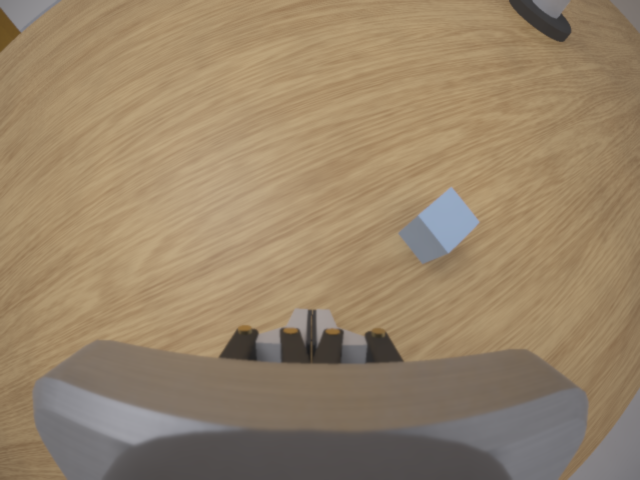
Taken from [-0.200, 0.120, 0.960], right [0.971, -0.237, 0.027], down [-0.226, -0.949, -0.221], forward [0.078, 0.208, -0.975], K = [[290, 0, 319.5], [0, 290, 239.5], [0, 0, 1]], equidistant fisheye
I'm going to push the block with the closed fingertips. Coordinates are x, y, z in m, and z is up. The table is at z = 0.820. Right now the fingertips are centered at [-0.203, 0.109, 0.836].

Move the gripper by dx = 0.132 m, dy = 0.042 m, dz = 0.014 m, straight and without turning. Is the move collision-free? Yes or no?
No

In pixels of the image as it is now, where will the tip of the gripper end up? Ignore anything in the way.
[532, 177]

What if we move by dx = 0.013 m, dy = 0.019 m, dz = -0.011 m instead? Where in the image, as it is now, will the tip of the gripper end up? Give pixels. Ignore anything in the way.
[329, 282]

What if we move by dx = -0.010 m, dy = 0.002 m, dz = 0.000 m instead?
[289, 331]

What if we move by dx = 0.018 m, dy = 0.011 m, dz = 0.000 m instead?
[346, 294]

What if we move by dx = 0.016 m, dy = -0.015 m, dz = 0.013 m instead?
[360, 360]
